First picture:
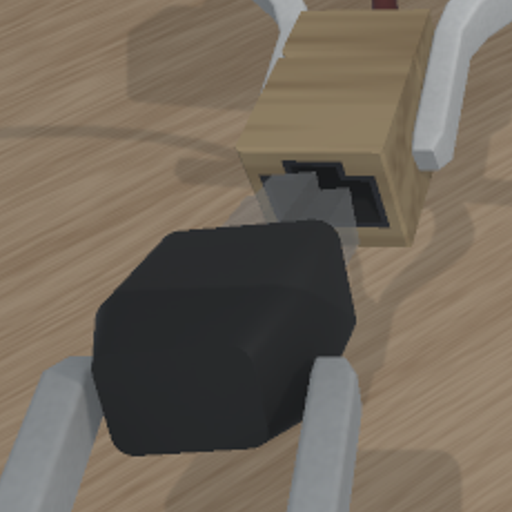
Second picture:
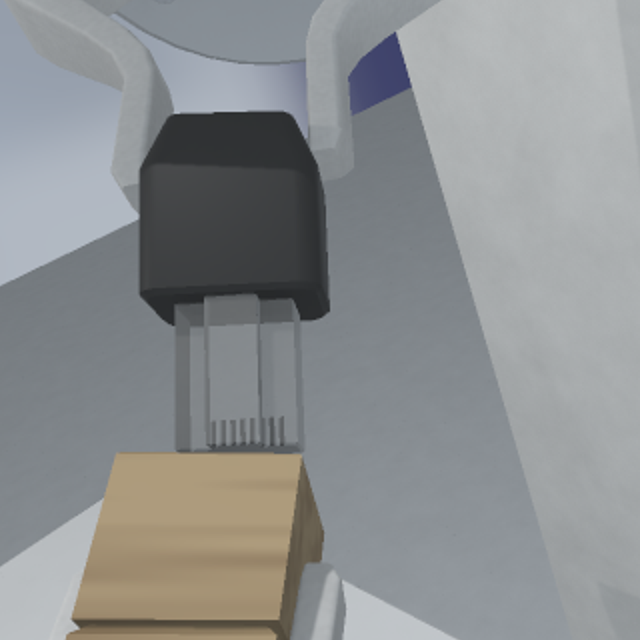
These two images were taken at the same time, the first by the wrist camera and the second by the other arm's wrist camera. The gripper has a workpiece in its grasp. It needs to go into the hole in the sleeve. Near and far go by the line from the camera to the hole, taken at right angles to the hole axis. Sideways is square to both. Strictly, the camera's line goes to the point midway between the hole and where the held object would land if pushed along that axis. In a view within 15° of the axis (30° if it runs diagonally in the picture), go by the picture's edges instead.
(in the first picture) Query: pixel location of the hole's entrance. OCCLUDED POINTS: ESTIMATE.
(325, 201)
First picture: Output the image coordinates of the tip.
(304, 218)
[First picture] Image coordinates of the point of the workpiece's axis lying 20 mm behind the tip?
(243, 308)
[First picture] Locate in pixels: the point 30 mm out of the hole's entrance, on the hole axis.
(237, 437)
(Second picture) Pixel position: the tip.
(242, 452)
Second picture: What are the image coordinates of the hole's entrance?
(228, 492)
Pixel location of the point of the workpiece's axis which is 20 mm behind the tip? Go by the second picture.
(238, 263)
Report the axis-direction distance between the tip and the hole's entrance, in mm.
4
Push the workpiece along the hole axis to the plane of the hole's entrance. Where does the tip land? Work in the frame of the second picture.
(236, 486)
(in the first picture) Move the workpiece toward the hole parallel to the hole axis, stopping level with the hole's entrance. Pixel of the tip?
(313, 193)
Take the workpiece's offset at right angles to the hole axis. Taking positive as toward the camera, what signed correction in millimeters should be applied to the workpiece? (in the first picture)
-1 mm
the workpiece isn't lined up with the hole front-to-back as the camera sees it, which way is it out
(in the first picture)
forward, toward the camera
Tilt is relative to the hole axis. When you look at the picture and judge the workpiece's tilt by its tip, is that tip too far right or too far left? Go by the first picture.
The tip is too far right.
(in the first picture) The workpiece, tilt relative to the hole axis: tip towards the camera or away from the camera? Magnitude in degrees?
23 degrees away
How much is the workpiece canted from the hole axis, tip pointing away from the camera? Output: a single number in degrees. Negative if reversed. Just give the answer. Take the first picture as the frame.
23
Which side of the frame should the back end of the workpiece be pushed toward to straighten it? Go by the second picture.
Right
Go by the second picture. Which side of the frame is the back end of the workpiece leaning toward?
Left
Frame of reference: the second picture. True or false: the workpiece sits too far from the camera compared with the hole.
False
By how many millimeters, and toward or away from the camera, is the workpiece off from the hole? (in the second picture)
2 mm toward the camera.
